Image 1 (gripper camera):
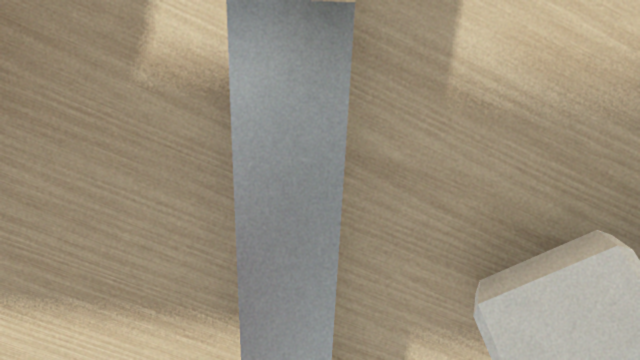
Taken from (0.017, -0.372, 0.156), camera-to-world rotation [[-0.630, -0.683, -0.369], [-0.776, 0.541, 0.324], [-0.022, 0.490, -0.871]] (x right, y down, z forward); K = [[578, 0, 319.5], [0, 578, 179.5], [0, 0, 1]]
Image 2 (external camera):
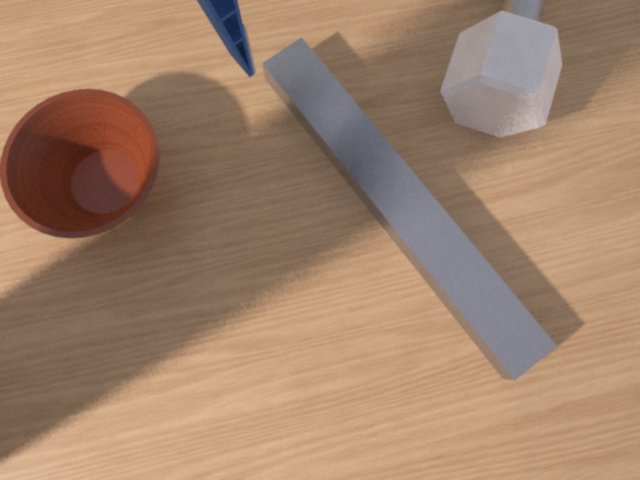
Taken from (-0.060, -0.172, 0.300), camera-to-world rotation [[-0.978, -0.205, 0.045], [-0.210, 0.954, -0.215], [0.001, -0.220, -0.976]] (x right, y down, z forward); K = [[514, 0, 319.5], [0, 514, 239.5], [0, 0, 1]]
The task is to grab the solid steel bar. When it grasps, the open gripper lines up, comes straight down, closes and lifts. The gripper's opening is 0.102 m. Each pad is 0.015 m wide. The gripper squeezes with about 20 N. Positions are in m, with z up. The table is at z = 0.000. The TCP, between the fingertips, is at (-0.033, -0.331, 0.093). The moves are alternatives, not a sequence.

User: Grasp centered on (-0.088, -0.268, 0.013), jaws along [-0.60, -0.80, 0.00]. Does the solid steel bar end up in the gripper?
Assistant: Yes.

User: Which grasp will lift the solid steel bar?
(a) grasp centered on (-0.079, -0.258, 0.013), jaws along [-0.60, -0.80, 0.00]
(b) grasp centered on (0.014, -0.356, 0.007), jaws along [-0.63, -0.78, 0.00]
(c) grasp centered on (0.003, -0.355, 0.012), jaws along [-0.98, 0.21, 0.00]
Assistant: (a)

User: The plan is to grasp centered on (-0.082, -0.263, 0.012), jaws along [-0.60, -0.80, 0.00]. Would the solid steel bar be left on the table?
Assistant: No.
